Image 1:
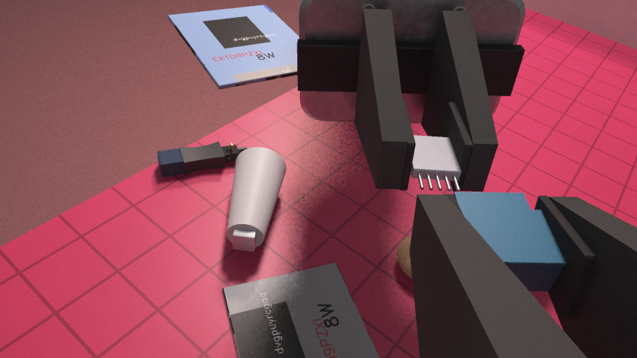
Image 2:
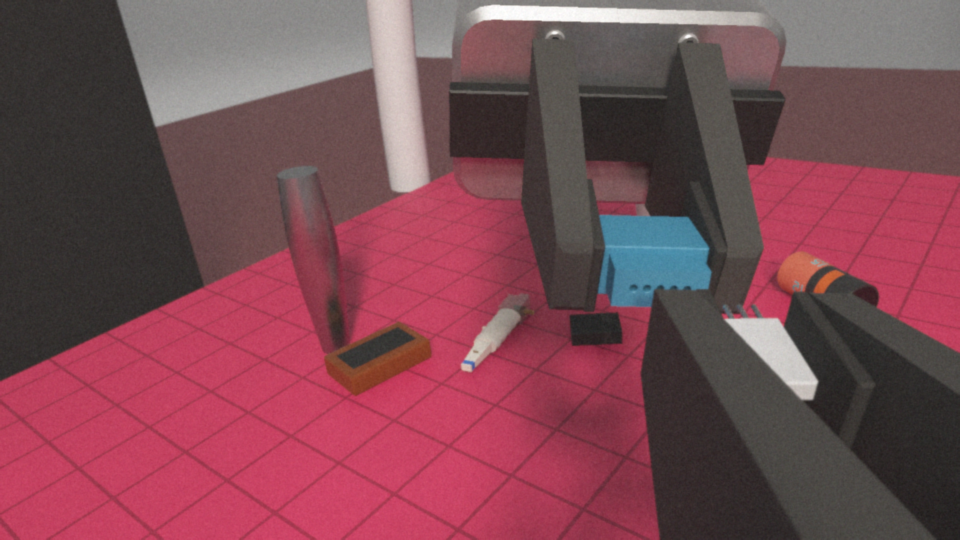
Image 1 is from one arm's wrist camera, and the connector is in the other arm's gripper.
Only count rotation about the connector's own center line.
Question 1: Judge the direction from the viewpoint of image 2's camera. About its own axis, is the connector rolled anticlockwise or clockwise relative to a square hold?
anticlockwise
